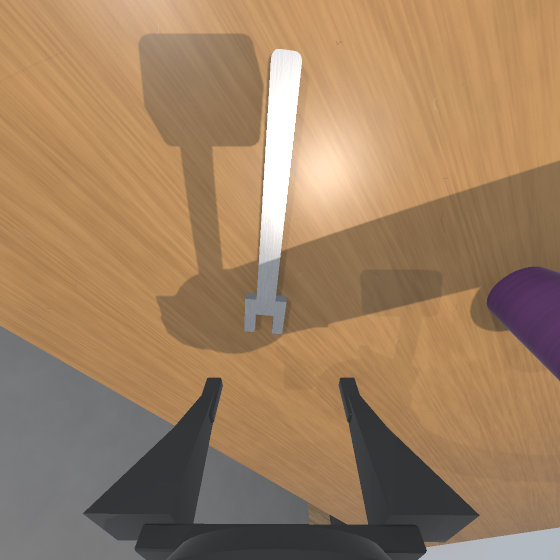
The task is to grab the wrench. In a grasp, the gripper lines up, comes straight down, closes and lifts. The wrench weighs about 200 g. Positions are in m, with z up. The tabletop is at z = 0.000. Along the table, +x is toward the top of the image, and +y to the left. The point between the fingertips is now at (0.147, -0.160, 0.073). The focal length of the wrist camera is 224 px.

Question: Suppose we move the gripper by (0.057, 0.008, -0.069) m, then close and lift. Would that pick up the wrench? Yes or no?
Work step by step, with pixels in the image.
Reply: Open fingertips: (223, 240) and (316, 240)
Their height above the table: 0.003 m
Way in: clear.
The fingers overlap it by 0.005 m from their tips.
Width at the pads: 0.014 m
Once gripped, the pads press on it about 5° from head-on.
Weight: about 200 g
Center of mass: (270, 242), 0.002 m horizontally from the middle of where it's gripped
The pads can hold that.
Answer: Yes

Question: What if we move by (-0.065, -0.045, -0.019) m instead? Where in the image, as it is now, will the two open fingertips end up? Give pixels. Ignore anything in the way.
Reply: (296, 413) and (381, 413)

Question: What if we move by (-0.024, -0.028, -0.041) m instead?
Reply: (274, 354) and (358, 354)

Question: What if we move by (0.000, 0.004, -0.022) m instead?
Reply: (224, 351) and (325, 350)

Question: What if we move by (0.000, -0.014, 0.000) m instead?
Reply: (248, 381) and (364, 381)
